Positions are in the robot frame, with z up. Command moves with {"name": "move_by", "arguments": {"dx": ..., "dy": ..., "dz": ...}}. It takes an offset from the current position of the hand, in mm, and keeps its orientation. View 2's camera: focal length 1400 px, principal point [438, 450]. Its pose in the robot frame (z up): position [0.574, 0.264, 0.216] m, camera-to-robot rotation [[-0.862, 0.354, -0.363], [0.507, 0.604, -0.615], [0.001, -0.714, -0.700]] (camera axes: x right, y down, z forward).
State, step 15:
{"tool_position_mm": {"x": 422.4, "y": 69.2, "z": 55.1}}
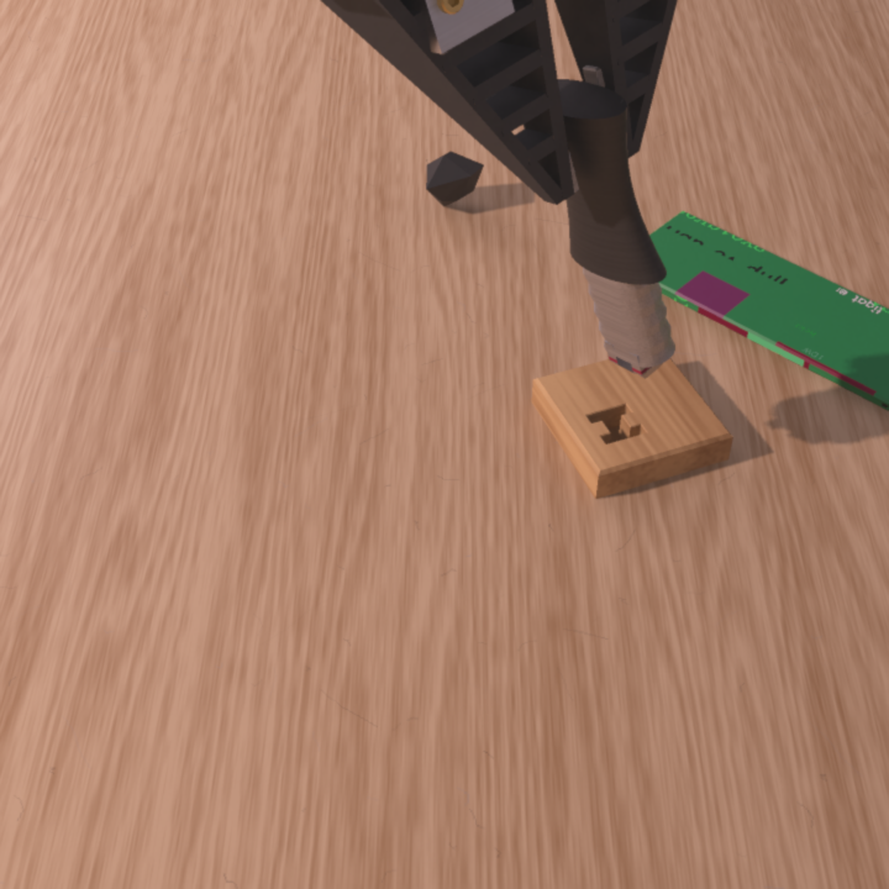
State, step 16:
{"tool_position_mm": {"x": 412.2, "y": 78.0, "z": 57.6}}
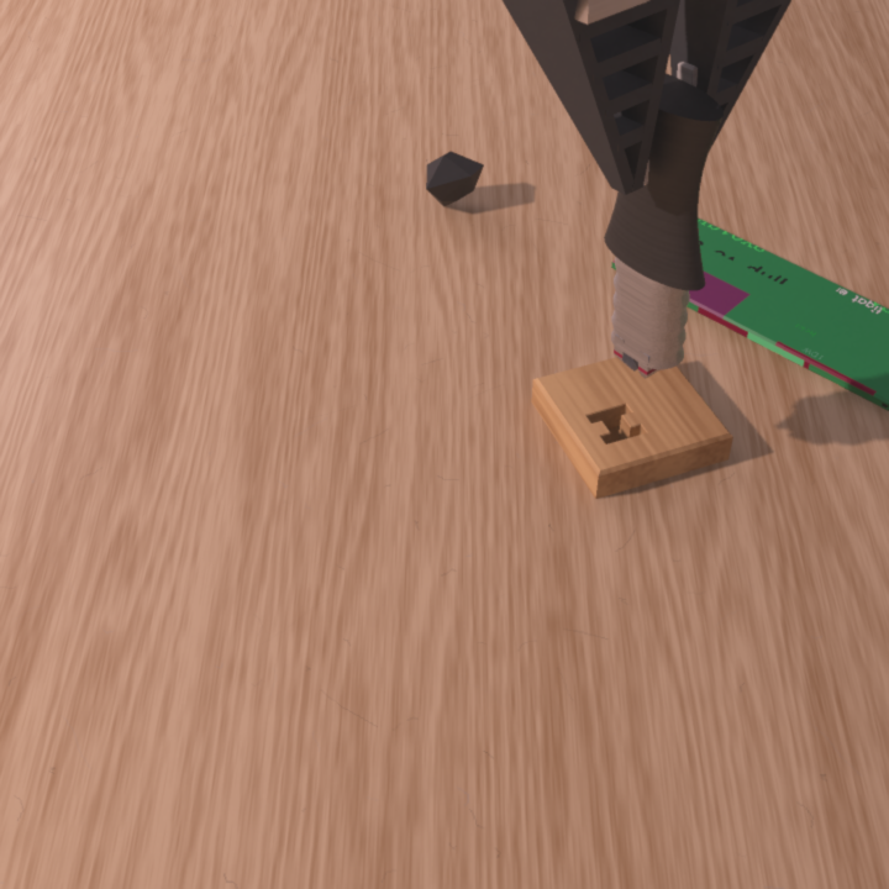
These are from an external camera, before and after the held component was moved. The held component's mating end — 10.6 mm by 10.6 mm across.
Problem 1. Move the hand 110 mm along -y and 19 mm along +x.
{"name": "move_by", "arguments": {"dx": 19.0, "dy": -110.0, "dz": 0.0}}

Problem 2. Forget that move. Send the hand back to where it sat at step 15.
{"name": "move_by", "arguments": {"dx": 10.2, "dy": -8.8, "dz": -2.5}}
